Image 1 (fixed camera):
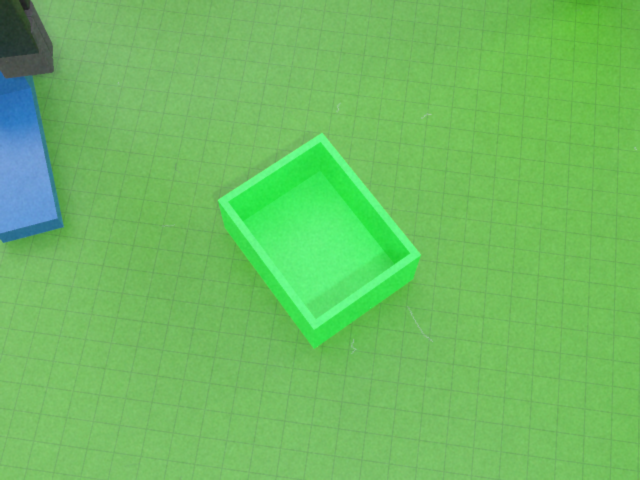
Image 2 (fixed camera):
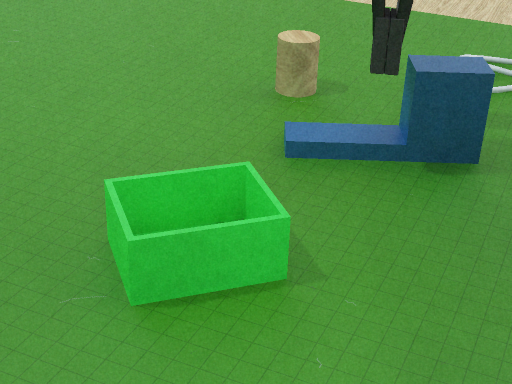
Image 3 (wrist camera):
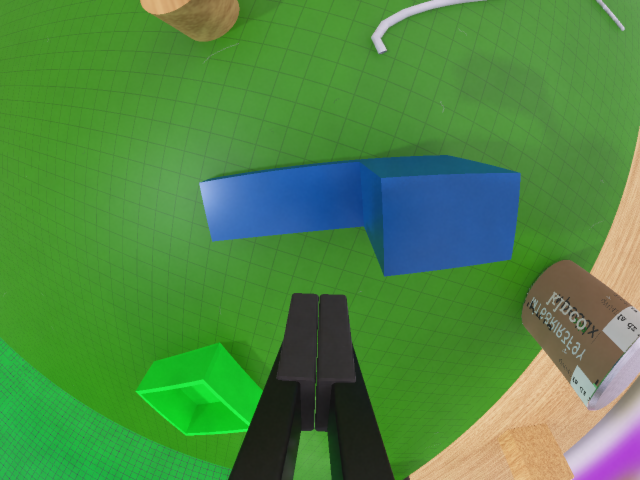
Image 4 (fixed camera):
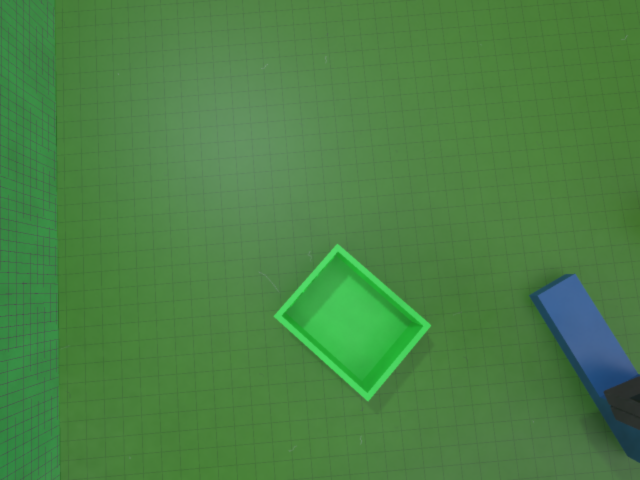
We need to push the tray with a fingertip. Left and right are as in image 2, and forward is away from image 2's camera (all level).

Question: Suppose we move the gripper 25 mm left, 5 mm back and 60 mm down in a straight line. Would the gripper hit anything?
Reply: No.
